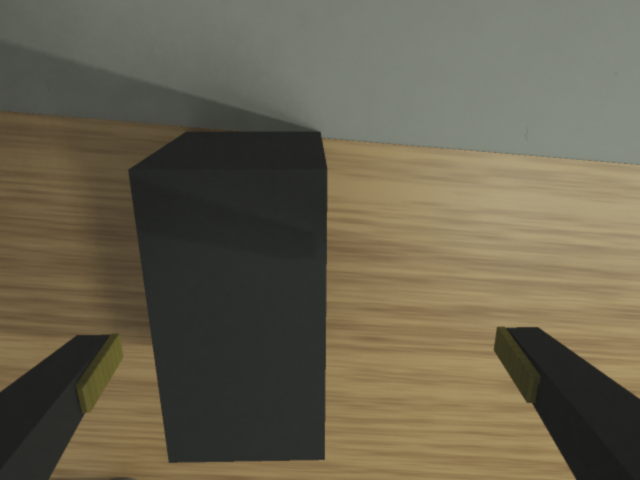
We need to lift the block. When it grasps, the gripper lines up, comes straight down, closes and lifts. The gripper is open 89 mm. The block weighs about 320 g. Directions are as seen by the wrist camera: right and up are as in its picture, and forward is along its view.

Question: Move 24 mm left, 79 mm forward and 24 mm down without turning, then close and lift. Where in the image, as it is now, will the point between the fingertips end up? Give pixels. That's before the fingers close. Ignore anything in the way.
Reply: (254, 360)

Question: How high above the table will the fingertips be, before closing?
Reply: 29 mm

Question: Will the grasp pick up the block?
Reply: Yes

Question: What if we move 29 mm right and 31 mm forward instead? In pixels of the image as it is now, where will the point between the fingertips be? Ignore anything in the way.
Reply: (408, 319)

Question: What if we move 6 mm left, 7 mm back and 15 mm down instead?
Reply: (282, 414)
